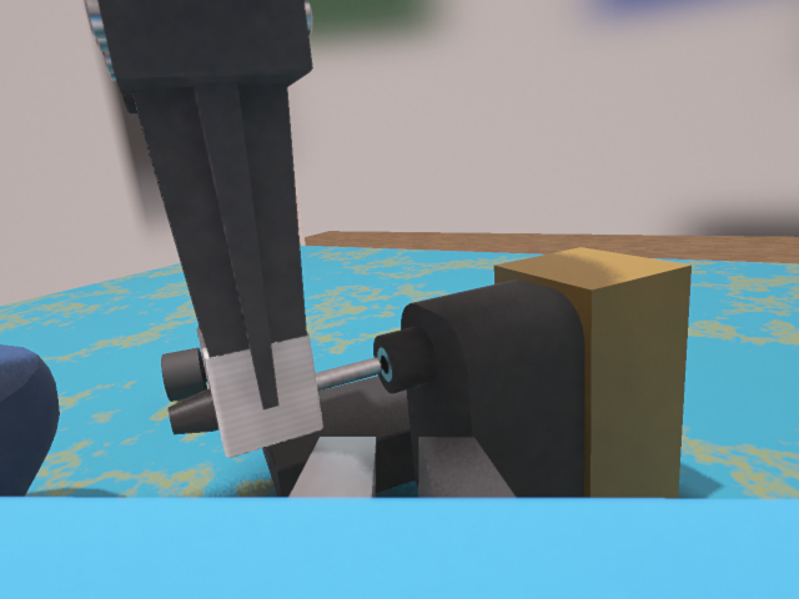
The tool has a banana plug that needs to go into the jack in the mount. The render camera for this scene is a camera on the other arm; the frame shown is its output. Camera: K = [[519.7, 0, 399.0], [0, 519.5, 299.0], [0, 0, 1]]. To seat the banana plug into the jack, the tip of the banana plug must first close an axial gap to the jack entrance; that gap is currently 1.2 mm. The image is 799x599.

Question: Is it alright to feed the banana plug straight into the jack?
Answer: Yes. It's lined up and straight, so guide it straight in.
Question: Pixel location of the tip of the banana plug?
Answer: (380, 365)
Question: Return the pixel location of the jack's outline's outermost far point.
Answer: (381, 365)
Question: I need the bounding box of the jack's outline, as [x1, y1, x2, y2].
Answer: [380, 354, 389, 374]
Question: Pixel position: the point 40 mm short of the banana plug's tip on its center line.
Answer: (196, 414)
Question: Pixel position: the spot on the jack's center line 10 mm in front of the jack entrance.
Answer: (343, 375)
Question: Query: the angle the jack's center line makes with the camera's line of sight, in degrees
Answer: 71 deg
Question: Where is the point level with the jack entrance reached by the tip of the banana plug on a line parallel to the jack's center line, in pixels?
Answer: (384, 363)
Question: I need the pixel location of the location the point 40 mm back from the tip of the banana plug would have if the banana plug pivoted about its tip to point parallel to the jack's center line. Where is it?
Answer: (196, 414)
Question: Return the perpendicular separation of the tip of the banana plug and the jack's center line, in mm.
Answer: 0.2 mm
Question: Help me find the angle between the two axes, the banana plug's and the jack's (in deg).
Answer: 0 deg
